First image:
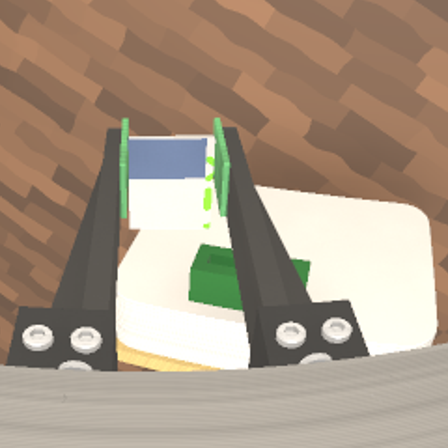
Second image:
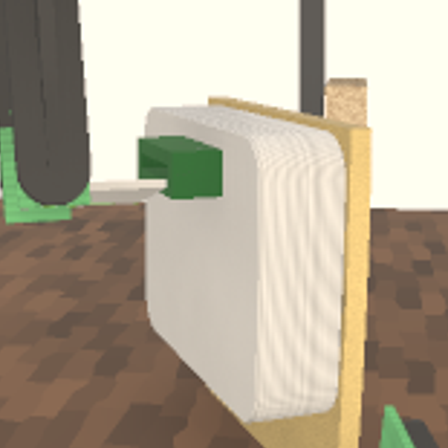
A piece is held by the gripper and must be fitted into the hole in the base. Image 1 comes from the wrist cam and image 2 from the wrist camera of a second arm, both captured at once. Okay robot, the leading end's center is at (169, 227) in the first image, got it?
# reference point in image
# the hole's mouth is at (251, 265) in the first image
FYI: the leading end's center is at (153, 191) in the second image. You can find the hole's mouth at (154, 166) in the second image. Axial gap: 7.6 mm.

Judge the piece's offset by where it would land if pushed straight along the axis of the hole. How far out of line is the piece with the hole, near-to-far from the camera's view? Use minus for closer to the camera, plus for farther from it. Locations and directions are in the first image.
+7.1 mm
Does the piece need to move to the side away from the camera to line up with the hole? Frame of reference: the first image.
No
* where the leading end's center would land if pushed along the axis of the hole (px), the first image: (169, 246)
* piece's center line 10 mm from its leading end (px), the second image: (114, 193)
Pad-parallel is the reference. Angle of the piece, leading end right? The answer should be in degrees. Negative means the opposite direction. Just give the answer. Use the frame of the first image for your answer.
0
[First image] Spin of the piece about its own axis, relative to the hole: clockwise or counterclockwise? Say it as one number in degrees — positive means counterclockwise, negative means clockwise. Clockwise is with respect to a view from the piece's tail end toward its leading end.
19
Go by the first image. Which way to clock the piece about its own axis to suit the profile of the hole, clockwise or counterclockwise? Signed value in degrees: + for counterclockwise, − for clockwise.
-19
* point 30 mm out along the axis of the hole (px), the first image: (261, 184)
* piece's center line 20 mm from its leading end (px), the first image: (170, 173)
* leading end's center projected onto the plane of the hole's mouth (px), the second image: (182, 189)
